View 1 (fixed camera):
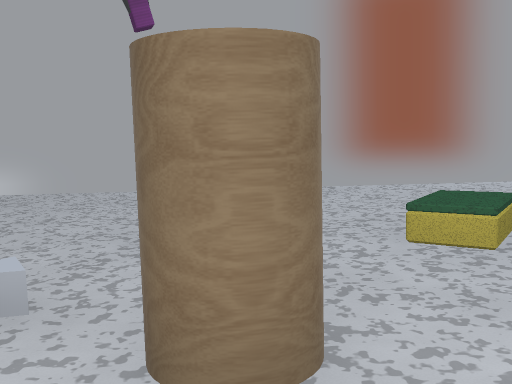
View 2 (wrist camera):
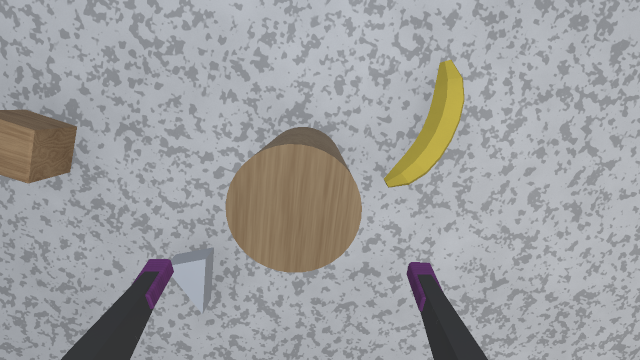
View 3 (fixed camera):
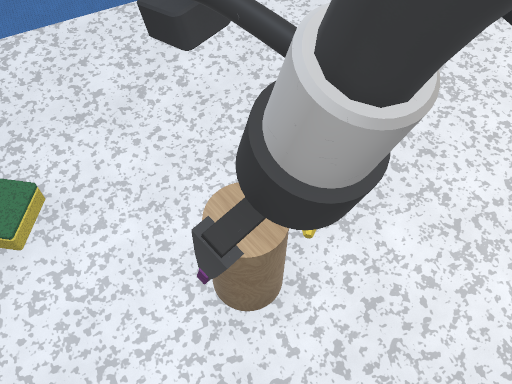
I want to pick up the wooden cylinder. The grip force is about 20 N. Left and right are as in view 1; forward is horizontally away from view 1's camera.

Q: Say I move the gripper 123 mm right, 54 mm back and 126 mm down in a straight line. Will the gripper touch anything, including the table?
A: Yes.
